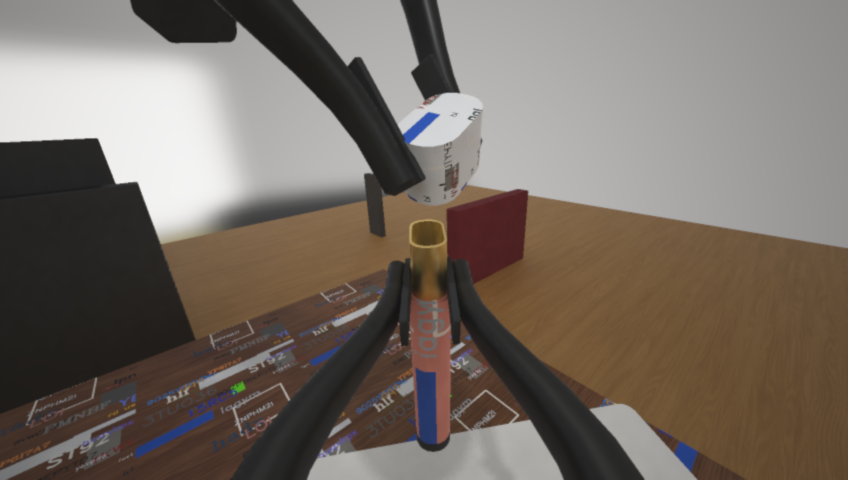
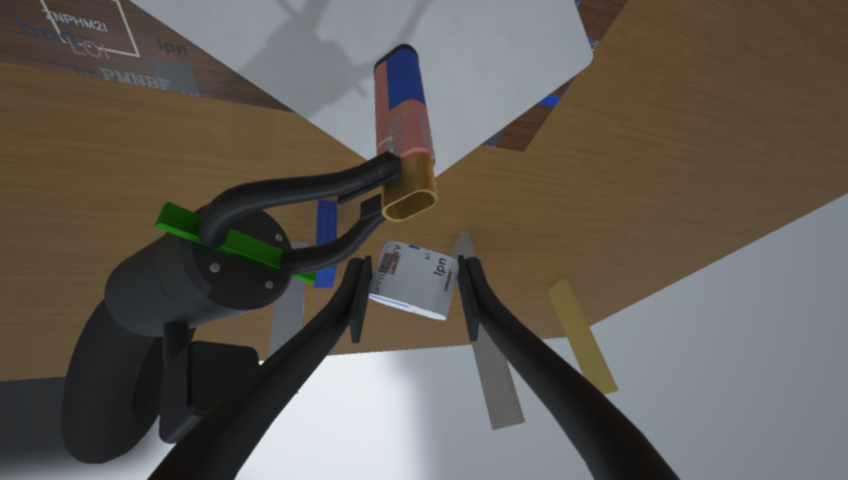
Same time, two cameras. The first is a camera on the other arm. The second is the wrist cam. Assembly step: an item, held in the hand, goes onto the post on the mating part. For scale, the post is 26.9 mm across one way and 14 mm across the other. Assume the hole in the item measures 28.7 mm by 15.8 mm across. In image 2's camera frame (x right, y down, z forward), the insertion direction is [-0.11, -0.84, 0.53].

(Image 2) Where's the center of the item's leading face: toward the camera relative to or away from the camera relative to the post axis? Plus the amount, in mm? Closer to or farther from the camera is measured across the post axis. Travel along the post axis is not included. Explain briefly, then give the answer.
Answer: Image 2: leading end at (421, 255), post at (409, 206)
Image 1: leading end at (442, 175), post at (427, 232)
Let g be the gap along the axis, d the offset away from image 2's camera, and s the offset to the right in image 2
s ≈ 3.0 mm
In image 2 it looks 20.9 mm out along the axis: 0.79 g + 0.61 d - 0.01 s = 20.9
In image 1 it looks 20.3 mm out along the axis: 0.91 g - 0.2 d + 0.35 s = 20.3
Solving: g = 22.3 mm, d = 5.4 mm
Answer: Away, 5.4 mm

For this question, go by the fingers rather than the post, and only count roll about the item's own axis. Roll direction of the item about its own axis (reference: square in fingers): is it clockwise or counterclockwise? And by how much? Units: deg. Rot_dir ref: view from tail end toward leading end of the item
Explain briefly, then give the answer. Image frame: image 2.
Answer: Across its leading end, its midline runs from (384, 245) to (459, 265)
Square in the fingers, that would run from (384, 244) to (459, 266)
So it's rolled about 1° counterclockwise
Answer: Counterclockwise, 1 degree

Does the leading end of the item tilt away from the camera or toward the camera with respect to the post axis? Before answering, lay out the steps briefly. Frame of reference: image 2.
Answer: If it were straight, the item would be seen about 62° from end-on
It's seen about 73° from end-on
Its tail end leans 73 - 62 = 11° away from the camera, so its leading end points toward the camera
Answer: Toward

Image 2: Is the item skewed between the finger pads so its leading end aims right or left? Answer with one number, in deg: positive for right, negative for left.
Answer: 17

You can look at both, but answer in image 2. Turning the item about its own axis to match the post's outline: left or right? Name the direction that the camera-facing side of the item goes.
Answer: Left

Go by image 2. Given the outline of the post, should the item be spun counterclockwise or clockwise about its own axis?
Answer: Counterclockwise

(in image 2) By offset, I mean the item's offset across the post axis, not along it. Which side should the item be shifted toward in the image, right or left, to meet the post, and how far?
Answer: Left, 3.0 mm

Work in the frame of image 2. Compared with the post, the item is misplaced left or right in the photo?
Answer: Right

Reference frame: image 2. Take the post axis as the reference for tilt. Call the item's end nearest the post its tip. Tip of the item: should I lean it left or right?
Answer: Left.

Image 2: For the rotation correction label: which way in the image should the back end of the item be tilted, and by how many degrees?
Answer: Right, 22°

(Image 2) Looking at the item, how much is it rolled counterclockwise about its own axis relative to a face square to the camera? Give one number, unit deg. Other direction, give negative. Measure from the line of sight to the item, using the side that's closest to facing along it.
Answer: 5
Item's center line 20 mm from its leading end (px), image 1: (440, 124)
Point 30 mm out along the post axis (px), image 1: (425, 154)
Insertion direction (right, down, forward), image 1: [0.03, 0.91, 0.42]
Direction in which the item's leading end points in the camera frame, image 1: [0.07, 0.65, 0.75]
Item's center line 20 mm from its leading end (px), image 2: (407, 301)
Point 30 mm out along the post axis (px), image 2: (415, 266)
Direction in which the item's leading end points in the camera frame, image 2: [0.28, -0.89, 0.36]
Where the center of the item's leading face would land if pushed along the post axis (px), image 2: (417, 212)
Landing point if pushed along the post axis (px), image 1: (443, 231)

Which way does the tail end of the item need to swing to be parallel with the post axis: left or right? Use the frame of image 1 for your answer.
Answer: Right

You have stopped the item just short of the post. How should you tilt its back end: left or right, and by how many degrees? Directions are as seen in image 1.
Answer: Right, 2°
